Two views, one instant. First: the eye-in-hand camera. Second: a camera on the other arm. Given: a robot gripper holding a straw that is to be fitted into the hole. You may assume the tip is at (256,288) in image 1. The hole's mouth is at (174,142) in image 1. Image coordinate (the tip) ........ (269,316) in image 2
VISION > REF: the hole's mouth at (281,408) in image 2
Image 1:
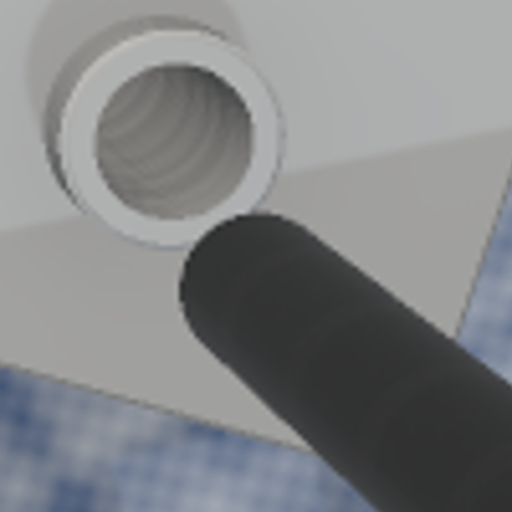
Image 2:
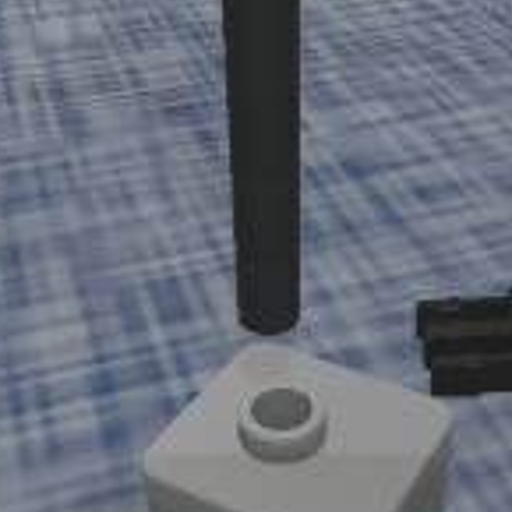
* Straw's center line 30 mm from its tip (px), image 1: (465,467)
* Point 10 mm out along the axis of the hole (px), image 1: (221,184)
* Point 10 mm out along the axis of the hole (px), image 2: (278,348)
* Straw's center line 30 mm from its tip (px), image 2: (262,64)
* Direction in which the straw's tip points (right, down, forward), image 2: [-0.01, 0.78, 0.62]
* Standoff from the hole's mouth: 17.4 mm
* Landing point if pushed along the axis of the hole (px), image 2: (274,426)
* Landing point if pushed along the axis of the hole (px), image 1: (170,206)
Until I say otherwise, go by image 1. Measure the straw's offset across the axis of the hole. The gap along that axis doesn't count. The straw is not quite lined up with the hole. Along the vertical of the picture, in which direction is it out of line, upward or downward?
Downward
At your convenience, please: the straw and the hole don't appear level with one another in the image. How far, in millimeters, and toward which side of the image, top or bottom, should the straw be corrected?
Toward the top, 3.3 mm
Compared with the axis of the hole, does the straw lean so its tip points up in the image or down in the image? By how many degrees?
Down, 0.6 degrees
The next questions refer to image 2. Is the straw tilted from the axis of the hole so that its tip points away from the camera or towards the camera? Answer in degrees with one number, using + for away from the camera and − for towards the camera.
-0.3
